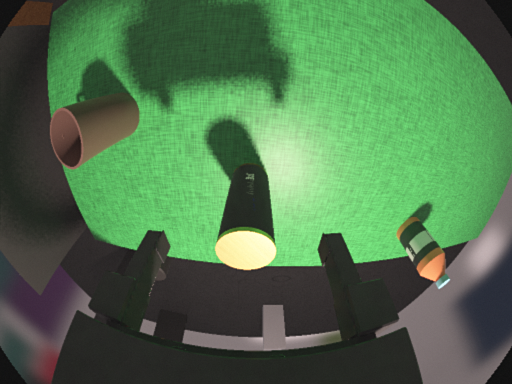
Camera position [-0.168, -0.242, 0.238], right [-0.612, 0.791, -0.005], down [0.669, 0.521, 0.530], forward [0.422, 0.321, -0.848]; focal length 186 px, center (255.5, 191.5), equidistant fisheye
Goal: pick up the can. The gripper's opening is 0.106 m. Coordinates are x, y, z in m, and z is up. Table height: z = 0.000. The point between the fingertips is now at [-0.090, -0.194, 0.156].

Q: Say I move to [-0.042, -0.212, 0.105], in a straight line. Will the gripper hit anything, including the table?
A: Yes.
